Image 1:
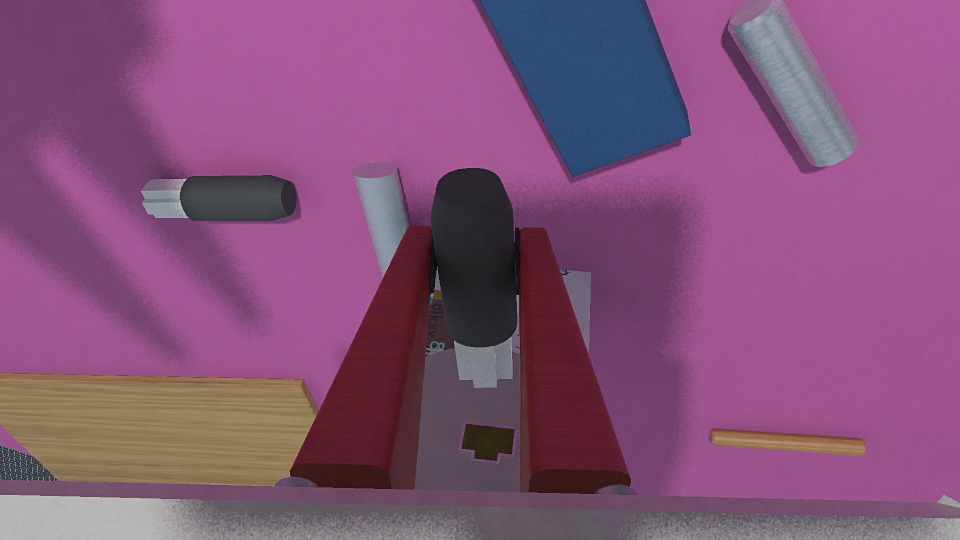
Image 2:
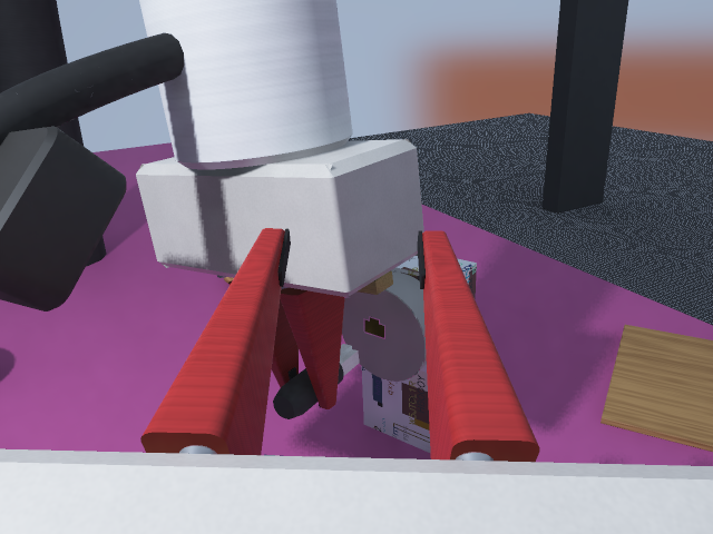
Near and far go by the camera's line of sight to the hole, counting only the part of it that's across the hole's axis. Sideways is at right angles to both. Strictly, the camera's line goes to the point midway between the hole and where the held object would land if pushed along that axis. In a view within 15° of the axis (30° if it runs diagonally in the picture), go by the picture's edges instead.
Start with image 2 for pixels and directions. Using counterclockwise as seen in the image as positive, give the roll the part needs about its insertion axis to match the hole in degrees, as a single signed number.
-6

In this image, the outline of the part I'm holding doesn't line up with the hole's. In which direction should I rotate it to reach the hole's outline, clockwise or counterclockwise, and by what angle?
Clockwise, 6°.

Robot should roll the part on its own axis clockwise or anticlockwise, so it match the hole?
clockwise

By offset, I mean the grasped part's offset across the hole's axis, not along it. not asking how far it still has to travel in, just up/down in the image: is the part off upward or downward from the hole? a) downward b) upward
a

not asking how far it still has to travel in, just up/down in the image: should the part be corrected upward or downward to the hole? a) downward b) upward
b

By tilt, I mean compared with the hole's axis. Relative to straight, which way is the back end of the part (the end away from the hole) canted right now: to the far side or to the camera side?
Camera side

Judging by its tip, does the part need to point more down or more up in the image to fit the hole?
down
